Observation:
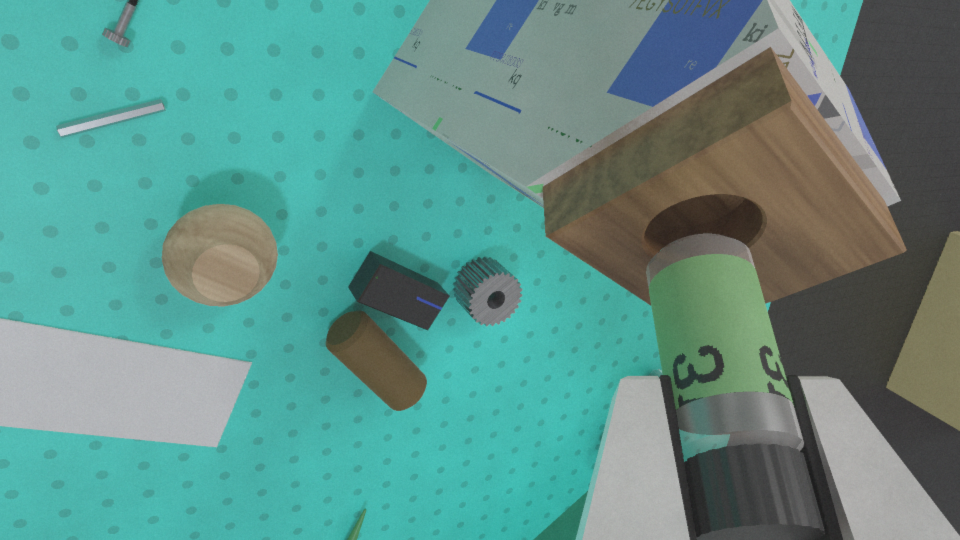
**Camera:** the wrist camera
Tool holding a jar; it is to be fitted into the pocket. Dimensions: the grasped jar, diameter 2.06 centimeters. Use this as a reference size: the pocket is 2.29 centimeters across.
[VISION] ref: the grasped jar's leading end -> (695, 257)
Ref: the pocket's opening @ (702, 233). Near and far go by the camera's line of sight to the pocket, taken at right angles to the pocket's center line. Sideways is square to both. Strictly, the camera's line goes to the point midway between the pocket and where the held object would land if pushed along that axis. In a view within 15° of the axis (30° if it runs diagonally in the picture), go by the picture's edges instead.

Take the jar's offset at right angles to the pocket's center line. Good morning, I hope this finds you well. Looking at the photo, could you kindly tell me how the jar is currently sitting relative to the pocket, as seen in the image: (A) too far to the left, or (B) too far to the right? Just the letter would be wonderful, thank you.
A
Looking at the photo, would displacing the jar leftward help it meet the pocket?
No
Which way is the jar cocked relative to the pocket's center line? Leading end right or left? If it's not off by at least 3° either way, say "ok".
ok
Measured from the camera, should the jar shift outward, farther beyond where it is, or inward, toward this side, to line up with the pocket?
Inward
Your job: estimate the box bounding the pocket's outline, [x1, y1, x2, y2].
[644, 196, 763, 265]
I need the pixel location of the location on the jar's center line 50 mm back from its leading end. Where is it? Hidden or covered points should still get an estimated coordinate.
(751, 509)
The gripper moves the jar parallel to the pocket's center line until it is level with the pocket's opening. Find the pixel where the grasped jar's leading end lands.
(694, 250)
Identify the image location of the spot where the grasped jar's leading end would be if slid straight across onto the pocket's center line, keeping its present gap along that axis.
(704, 241)
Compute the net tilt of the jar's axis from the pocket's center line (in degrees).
0°
